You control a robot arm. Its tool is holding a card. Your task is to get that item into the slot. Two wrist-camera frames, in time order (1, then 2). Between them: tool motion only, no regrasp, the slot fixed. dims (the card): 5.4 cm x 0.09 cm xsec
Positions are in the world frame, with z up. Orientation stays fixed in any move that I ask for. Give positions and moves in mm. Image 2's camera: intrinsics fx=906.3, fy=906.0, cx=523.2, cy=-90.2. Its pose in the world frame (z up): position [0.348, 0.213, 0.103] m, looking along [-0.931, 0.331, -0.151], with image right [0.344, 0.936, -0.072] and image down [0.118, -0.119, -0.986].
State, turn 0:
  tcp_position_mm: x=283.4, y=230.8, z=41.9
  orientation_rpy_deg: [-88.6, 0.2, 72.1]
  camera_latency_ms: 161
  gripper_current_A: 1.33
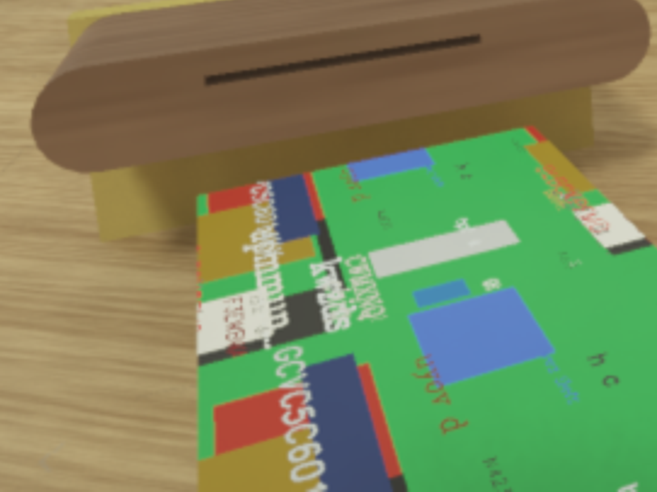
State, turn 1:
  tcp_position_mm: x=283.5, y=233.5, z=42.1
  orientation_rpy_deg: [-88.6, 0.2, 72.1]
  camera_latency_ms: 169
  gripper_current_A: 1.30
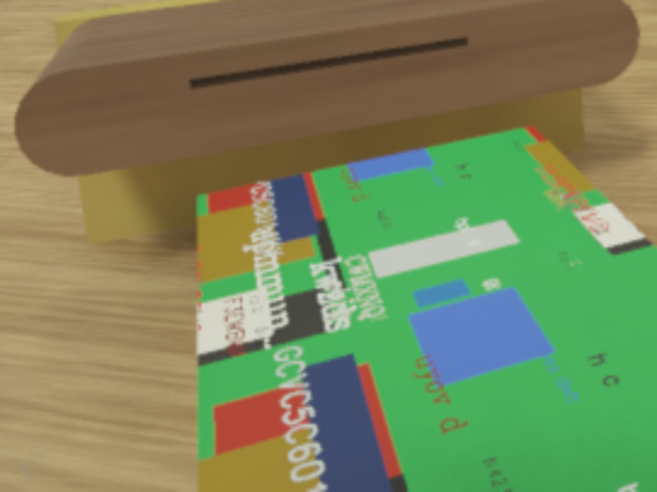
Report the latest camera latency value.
169 ms

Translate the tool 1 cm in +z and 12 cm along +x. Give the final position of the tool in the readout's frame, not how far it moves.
x=403.5, y=233.5, z=52.1

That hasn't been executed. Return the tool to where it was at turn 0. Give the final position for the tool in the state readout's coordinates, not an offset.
x=283.4, y=230.8, z=41.9
